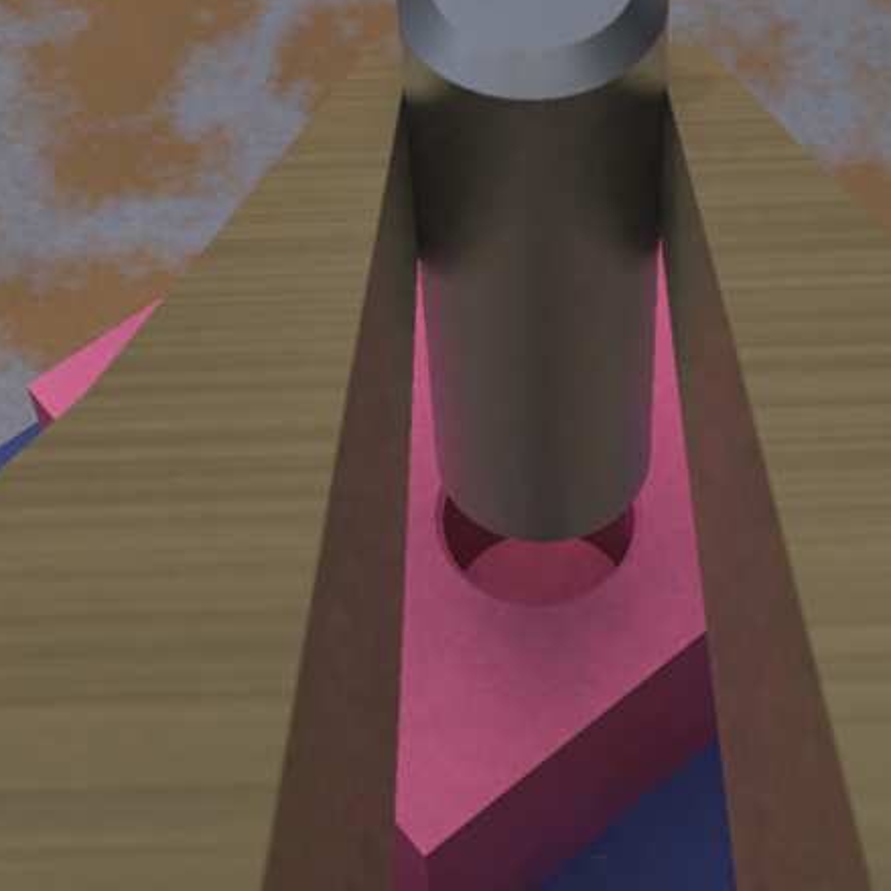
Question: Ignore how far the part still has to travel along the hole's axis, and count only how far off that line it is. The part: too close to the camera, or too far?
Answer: Too close
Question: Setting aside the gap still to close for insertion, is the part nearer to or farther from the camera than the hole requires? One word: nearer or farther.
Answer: nearer
